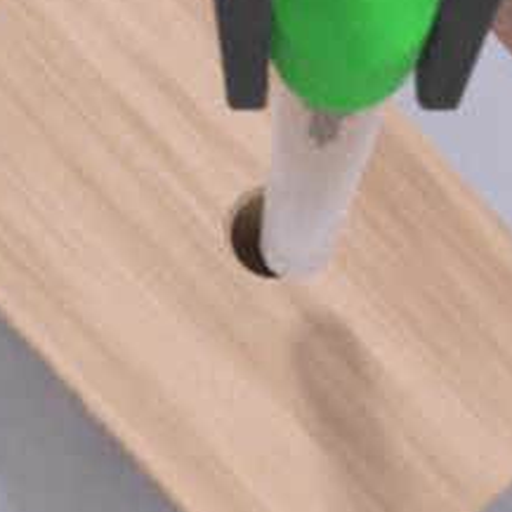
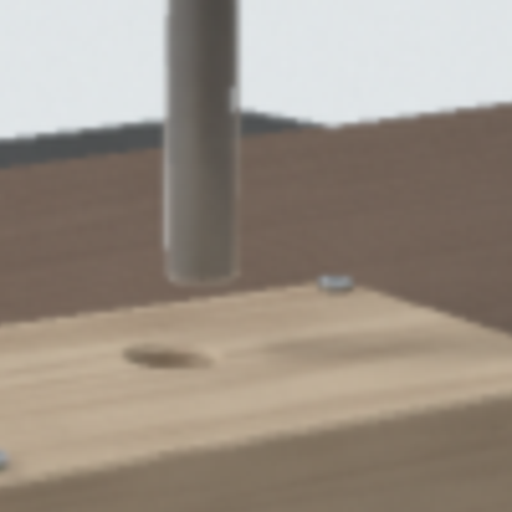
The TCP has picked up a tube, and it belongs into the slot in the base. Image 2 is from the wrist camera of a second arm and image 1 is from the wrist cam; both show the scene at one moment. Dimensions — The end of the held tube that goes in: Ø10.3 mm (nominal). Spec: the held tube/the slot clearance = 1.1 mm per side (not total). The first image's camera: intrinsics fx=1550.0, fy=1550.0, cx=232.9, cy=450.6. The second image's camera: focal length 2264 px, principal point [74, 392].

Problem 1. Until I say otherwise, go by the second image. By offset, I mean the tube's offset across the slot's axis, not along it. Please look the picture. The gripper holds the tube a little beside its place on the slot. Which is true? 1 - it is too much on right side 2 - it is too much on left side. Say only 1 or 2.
1
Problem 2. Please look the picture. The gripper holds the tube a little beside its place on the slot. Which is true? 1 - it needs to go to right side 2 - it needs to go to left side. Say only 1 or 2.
2
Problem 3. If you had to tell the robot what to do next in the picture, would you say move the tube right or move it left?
I'd say move it left.
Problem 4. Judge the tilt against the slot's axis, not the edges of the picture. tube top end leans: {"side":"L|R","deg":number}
{"side":"L","deg":2}
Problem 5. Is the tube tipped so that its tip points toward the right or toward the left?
Its tip points toward the right.
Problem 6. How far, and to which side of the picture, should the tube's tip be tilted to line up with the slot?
2° to the left
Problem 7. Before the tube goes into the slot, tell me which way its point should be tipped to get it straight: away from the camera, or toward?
Toward
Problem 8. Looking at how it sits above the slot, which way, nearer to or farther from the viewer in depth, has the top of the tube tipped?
Toward the viewer
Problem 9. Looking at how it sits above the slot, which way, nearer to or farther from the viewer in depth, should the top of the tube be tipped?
Away from the viewer
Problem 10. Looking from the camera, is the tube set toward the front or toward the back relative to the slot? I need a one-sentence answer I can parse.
It is set toward the back.
